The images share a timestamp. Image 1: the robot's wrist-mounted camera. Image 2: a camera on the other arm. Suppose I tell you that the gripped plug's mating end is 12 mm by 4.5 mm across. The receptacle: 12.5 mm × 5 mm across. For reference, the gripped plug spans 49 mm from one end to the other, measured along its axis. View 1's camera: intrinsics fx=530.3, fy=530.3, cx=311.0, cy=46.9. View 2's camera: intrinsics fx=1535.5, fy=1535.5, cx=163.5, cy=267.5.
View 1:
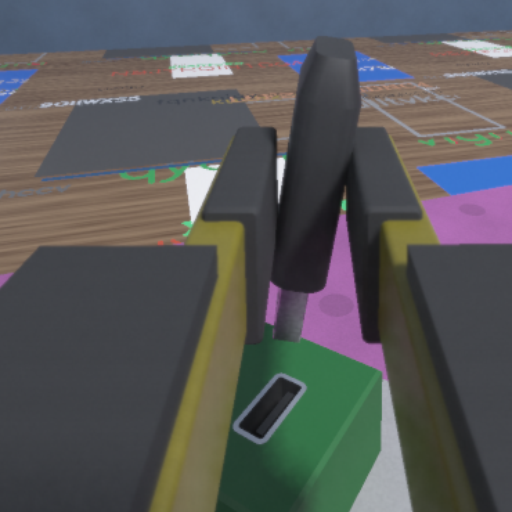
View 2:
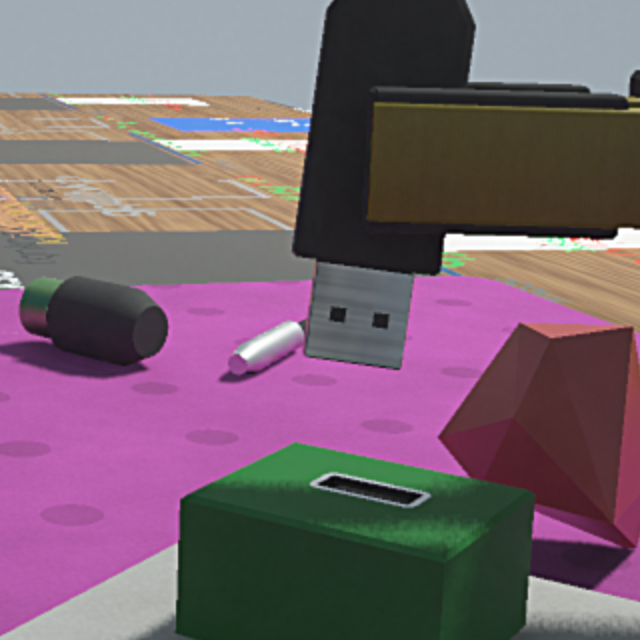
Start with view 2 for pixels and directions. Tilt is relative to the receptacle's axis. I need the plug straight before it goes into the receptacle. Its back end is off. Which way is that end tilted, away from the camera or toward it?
Away from the camera.
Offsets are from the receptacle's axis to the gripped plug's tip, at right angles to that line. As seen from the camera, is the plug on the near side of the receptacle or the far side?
far
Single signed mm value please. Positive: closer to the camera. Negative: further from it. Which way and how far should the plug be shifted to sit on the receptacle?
2.6
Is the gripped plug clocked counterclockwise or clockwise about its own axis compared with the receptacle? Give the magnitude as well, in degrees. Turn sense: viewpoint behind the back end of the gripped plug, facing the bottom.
31 degrees counterclockwise
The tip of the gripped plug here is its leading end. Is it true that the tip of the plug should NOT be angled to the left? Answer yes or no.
yes
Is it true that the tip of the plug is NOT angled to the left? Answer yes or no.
no
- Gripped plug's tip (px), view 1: [287, 314]
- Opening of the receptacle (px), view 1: [271, 406]
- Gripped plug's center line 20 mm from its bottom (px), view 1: [305, 214]
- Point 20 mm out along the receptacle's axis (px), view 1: [269, 300]
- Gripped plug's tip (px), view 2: [350, 362]
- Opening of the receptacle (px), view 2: [369, 489]
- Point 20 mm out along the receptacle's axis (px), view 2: [378, 331]
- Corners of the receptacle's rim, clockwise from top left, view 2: [315, 485], [333, 475], [425, 494], [408, 505]
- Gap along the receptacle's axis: 15.4 mm
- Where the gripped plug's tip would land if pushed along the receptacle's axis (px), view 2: [344, 481]
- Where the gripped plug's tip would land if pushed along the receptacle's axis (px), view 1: [289, 392]
